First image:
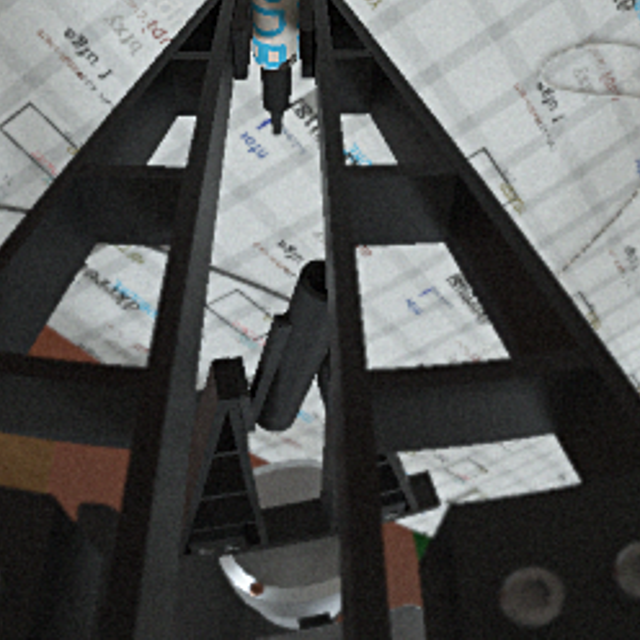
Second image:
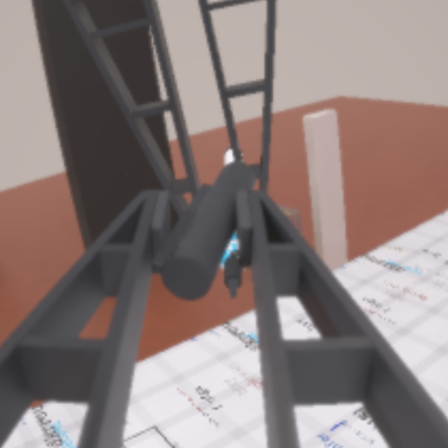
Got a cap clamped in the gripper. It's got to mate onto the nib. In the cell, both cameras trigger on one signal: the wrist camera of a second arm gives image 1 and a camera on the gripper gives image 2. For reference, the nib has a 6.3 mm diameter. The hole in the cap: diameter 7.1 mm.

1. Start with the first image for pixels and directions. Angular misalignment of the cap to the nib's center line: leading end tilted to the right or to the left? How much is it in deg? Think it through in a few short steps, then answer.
Leading end at [327, 279]
50 mm back along its center line: [274, 412]
If it were straight, that would be at [317, 406]
The difference has a component of 43.1 px to the left
At about 4.47 px/mm, that's 43.1 / 4.47 = 9.6 mm
Its back end leans asin(9.6 / 50) = 11° that way, so its leading end points to the right
Answer: Right, 11°
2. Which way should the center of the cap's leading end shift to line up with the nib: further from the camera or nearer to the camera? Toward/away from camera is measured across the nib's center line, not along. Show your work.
The first image: leading end at [327, 279], nib at [277, 132]
The second image: leading end at [238, 177], nib at [233, 295]
Let g be the gap along the axis, d the offset away from the first image's camera, and s the offset to the right in the first image
s ≈ 10.0 mm
In the first image it looks 25.4 mm out along the axis: 0.76 g - 0.64 d + 0.03 s = 25.4
In the second image it looks -31.5 mm out along the axis: 0.57 g + 0.8 d - 0.19 s = -31.5
Solving: g = 1.2 mm, d = -37.8 mm
Answer: Further
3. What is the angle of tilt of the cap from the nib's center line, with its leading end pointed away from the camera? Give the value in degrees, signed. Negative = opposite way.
+2
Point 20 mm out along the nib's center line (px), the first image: [278, 198]
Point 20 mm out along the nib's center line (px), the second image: [232, 337]
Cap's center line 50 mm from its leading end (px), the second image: [187, 276]
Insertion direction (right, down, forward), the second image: [0.04, -0.44, 0.90]
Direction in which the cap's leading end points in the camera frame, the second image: [0.23, -0.43, 0.87]
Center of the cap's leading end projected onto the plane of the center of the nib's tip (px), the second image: [238, 176]
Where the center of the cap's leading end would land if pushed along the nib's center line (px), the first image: [328, 275]
